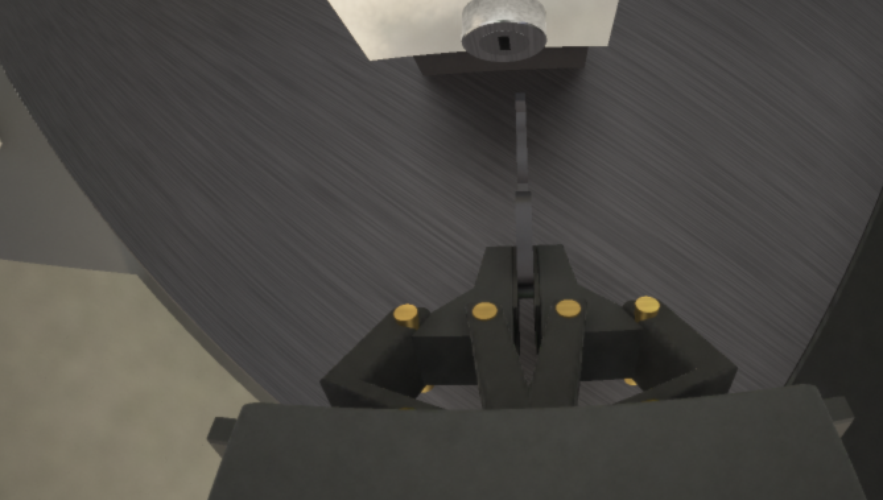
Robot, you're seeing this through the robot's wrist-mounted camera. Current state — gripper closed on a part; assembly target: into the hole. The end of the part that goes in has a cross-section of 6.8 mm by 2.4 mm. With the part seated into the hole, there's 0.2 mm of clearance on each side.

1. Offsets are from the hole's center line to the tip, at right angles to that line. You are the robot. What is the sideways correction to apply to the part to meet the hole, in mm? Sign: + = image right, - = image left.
-3.6 mm
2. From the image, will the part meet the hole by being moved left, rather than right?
Yes
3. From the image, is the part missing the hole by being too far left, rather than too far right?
No
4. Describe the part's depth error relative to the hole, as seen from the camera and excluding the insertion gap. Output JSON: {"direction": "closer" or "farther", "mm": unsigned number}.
{"direction": "farther", "mm": 1.5}
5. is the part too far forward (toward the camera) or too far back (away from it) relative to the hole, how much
too far back, 1.5 mm
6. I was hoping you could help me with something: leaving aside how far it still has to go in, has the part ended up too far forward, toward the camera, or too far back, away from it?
back
